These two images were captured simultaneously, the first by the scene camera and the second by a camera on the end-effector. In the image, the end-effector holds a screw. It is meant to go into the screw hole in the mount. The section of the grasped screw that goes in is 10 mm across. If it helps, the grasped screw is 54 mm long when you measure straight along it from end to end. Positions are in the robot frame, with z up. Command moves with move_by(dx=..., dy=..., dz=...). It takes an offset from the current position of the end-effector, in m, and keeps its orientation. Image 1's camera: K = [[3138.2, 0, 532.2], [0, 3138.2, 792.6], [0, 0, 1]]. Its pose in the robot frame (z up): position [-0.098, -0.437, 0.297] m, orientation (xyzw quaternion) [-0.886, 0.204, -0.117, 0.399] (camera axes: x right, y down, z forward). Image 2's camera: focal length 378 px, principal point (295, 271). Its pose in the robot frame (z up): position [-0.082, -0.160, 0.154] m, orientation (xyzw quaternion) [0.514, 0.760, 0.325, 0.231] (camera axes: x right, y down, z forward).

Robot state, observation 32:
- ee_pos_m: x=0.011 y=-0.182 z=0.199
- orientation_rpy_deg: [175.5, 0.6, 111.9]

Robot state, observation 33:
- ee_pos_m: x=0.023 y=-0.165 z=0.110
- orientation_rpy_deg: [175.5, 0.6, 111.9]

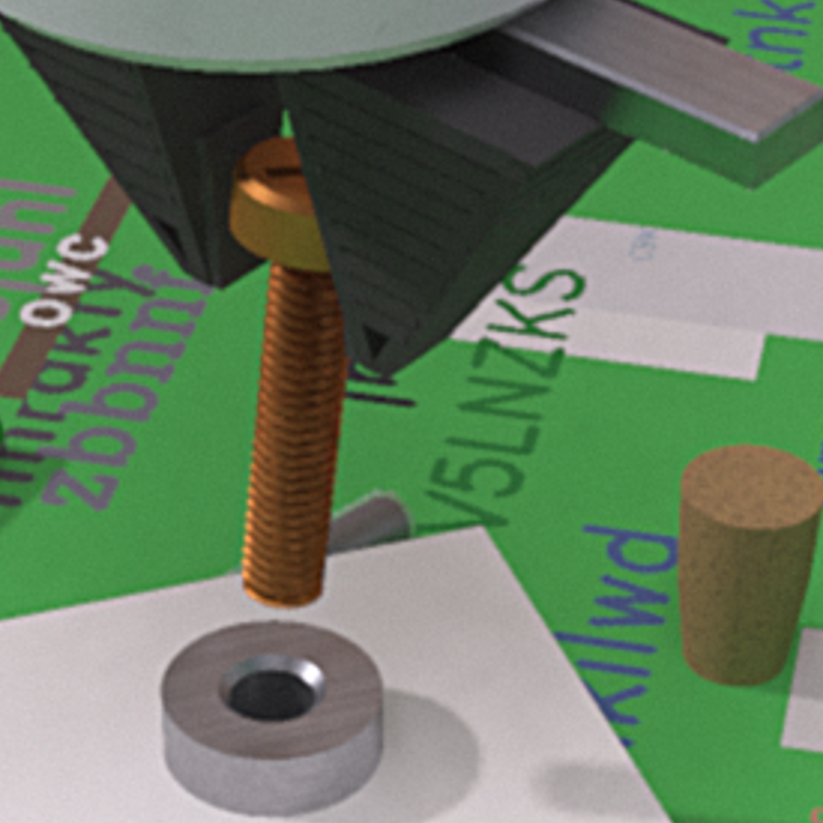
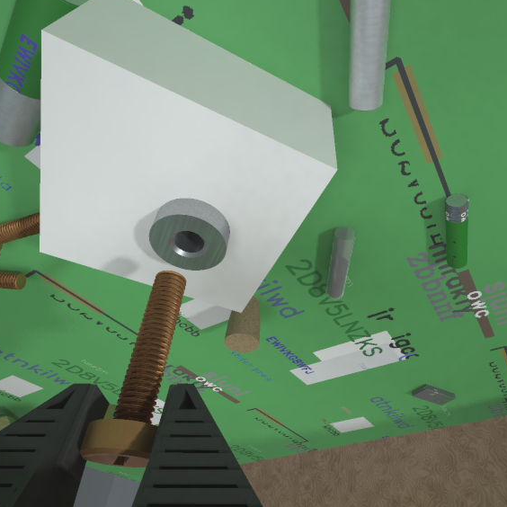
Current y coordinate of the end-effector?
-0.165
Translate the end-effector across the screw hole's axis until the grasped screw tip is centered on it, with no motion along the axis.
move_by(dx=-0.001, dy=0.002, dz=0.000)
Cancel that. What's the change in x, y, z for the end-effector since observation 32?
x=0.012 y=0.017 z=-0.089
